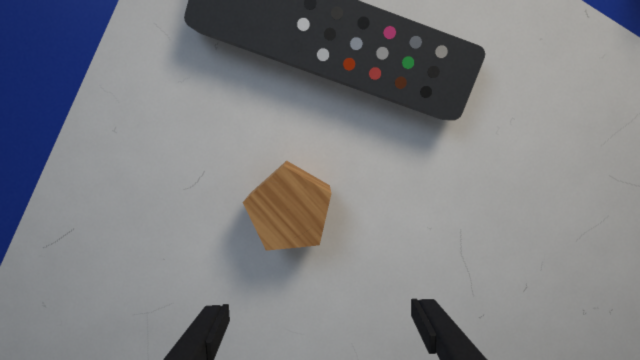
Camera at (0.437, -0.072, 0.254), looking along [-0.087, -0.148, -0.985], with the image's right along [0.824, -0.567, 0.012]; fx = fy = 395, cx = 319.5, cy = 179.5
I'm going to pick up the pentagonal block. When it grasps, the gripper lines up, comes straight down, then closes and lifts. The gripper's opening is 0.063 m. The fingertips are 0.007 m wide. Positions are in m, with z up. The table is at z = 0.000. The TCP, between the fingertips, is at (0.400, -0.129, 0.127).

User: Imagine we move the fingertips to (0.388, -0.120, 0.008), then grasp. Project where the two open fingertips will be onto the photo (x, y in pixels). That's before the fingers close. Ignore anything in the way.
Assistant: (244, 218) and (342, 215)

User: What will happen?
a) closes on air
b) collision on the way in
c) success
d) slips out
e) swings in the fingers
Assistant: c
